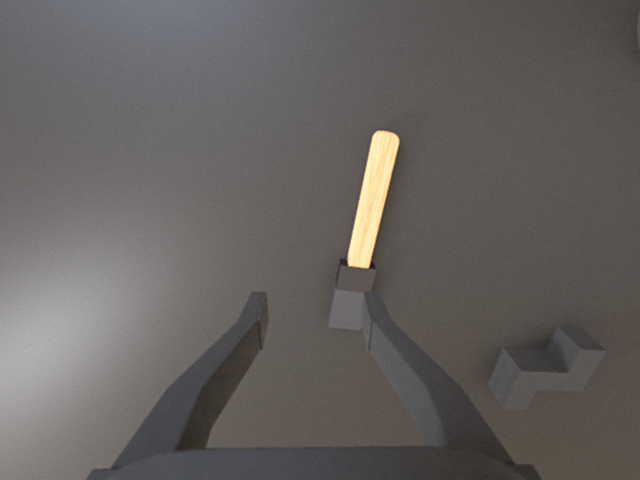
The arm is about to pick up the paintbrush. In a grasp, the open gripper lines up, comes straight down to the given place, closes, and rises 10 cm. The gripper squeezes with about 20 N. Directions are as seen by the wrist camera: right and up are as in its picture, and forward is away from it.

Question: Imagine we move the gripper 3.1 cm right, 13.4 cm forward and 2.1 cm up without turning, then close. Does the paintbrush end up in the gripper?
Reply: Yes

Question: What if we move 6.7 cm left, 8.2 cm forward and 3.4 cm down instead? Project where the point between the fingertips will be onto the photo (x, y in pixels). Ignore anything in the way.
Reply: (225, 328)

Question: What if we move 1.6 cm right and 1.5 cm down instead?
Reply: (349, 337)

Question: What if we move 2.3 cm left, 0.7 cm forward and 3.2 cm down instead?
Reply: (268, 367)

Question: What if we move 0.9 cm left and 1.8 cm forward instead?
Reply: (297, 298)
